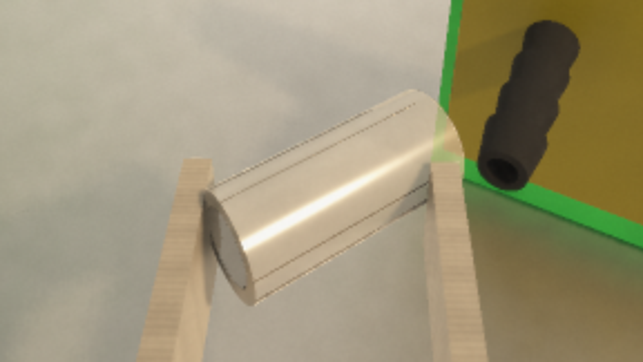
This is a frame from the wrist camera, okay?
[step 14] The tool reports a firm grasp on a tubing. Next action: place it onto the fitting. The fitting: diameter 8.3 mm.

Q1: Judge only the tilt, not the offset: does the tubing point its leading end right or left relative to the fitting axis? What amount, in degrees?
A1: right, 29°
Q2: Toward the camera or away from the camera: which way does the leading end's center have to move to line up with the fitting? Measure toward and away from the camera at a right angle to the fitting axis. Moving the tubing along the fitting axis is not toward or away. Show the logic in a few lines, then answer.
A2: Leading end at (431,136), fitting at (501,171)
Gap along the axis ≈ 4.4 mm
Pushed straight on, it lands at (443,112)
Its miss has a component of 25.7 px toward the camera
Scale that way ≈ 5.5 px/mm
Offset = 25.7 / 5.5 = 4.7 mm
Answer: away
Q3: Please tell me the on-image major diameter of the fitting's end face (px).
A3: 55 px
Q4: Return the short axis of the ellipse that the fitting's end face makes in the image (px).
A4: 35 px
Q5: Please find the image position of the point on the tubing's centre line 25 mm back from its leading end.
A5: (247,235)
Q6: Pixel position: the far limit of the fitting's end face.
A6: (494,186)
